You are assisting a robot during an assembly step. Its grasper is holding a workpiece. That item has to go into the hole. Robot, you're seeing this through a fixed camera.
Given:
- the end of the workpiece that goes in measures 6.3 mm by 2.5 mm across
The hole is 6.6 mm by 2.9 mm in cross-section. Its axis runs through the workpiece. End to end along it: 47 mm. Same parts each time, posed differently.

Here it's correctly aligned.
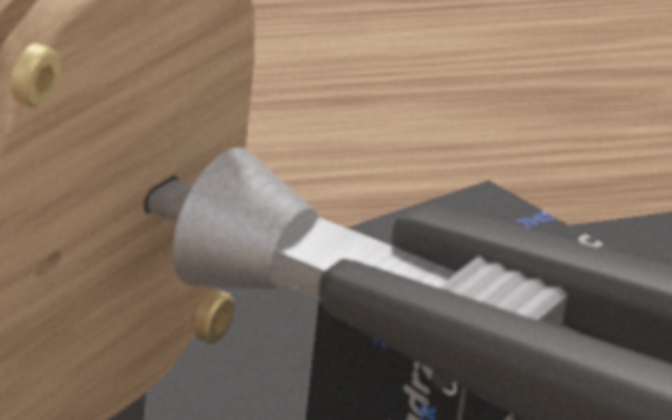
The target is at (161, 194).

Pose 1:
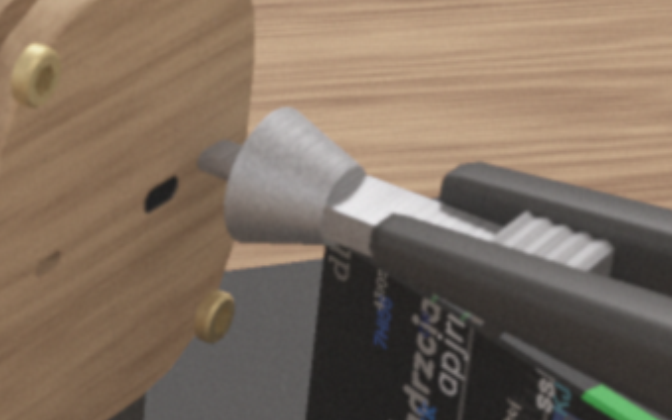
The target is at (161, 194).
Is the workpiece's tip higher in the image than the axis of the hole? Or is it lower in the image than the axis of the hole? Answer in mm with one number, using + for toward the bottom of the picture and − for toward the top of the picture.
-6.5
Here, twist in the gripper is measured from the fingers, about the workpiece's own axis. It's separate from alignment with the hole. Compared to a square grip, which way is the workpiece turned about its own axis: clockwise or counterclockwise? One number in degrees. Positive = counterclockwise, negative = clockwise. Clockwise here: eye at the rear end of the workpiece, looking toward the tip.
0
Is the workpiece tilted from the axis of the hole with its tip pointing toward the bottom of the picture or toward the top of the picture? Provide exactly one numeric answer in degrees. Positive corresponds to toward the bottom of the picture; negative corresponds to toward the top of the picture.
0
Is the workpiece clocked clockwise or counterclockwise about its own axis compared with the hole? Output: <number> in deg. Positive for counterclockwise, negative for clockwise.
0
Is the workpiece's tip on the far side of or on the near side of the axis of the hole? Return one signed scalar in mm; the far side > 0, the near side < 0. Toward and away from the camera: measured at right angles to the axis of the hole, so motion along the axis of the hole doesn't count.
6.2

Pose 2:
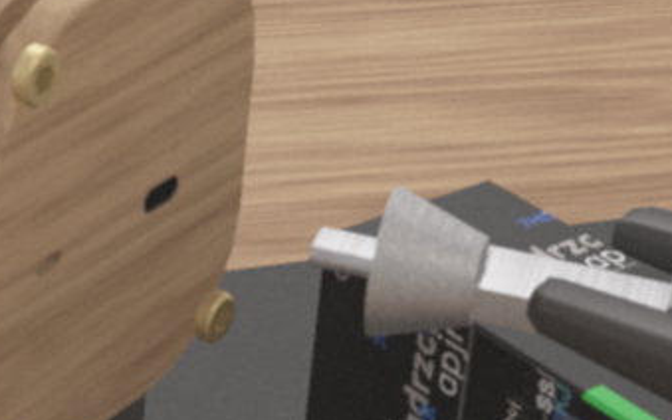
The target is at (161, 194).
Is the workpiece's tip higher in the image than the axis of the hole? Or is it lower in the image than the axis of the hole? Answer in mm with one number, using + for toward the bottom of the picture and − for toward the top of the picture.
-1.2
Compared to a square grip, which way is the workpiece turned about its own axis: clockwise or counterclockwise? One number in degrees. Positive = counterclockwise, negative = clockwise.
0
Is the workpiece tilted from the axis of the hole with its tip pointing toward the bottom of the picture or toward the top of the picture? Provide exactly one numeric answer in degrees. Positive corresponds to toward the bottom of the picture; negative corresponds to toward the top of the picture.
10
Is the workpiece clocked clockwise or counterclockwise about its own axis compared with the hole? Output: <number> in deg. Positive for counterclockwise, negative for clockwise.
0
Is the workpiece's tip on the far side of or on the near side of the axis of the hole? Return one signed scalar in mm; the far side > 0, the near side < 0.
-1.1

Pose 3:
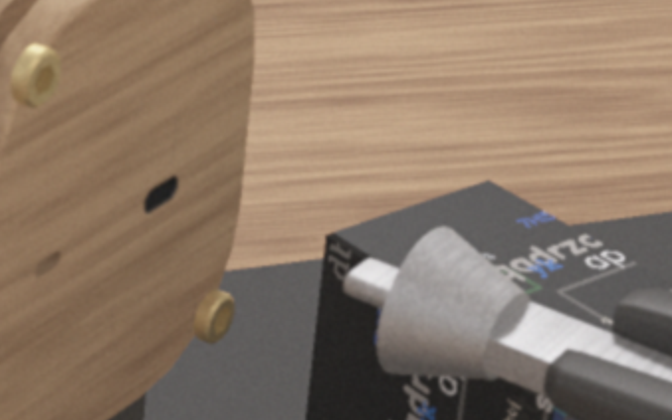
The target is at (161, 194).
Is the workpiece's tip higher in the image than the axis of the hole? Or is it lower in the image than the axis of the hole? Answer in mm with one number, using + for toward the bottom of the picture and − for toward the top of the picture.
0.1
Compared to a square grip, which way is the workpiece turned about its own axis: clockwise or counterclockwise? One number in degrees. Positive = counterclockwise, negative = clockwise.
0
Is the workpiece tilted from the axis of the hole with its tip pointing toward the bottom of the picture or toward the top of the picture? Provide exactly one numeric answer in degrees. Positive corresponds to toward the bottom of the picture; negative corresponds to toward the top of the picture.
0
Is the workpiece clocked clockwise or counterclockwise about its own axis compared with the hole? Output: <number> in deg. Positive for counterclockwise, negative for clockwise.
0
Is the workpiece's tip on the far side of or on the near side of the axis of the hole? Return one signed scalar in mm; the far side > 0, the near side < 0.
0.0

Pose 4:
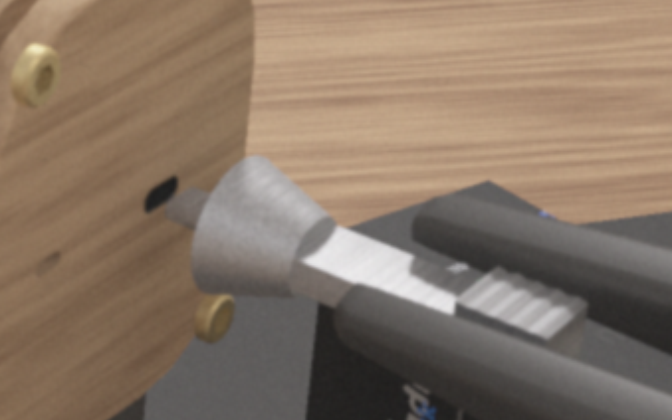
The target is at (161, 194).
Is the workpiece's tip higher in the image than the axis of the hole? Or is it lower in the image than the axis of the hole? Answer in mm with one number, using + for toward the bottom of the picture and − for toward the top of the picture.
0.1
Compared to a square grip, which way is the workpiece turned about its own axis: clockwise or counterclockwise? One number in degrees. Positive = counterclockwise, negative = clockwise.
-15
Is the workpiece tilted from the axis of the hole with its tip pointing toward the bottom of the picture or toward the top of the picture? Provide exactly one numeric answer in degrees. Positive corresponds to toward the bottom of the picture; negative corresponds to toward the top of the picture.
0
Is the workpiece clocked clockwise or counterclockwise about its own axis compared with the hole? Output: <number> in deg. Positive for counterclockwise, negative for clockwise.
0
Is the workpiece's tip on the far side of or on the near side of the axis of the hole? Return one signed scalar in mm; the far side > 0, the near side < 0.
0.0

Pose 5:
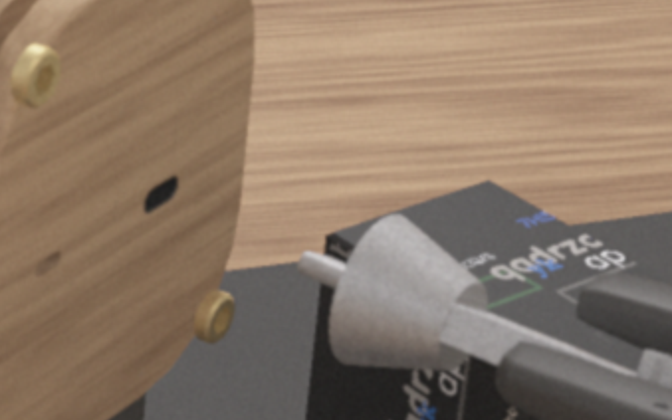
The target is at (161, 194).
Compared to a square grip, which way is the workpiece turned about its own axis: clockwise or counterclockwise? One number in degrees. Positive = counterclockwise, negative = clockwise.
-30
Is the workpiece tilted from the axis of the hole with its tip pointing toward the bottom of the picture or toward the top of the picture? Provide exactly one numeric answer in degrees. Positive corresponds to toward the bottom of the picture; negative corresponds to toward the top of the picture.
0
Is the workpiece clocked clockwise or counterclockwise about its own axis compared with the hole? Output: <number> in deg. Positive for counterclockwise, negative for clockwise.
-30
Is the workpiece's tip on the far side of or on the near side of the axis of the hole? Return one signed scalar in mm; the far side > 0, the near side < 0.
-11.3

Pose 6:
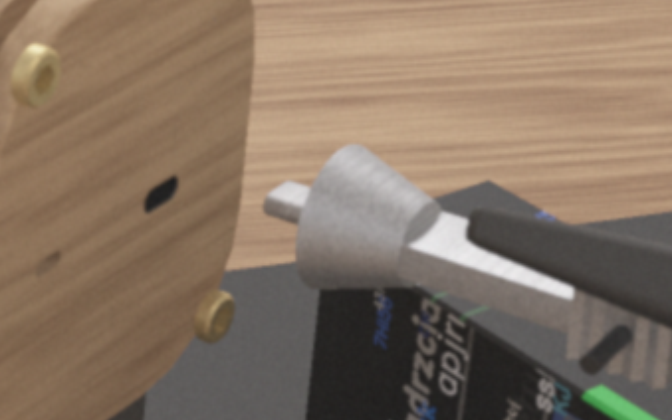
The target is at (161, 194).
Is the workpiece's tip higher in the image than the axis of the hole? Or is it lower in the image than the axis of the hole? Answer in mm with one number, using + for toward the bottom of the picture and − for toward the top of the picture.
-4.5
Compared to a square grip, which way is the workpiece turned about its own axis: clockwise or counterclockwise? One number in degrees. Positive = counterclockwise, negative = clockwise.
31
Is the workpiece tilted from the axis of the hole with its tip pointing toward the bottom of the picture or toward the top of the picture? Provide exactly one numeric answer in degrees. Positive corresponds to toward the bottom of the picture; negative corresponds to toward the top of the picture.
3
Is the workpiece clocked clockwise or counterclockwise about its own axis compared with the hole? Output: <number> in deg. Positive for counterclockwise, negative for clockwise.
0
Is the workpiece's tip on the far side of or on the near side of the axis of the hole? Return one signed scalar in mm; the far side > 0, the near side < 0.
0.0

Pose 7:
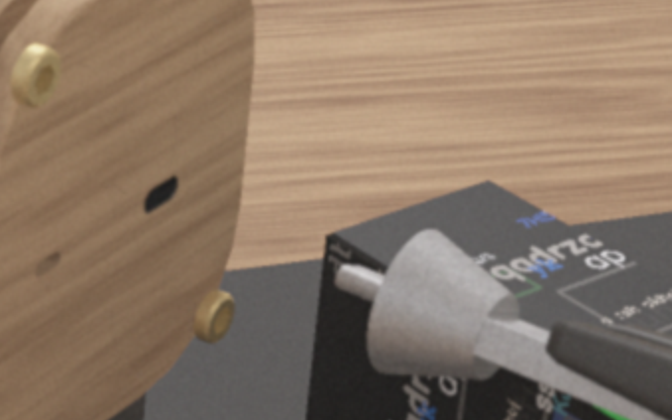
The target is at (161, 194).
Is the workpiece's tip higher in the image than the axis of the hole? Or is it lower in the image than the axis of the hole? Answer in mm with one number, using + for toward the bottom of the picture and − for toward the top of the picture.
0.6
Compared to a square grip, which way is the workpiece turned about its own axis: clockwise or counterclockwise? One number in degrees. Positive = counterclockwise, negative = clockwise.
0
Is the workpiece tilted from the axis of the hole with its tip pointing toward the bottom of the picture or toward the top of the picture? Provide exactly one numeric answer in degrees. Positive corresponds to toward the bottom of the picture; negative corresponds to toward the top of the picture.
0
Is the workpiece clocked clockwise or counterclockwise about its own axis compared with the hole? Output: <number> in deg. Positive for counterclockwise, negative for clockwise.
-26
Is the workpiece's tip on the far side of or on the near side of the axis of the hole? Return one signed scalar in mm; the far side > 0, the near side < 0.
1.1
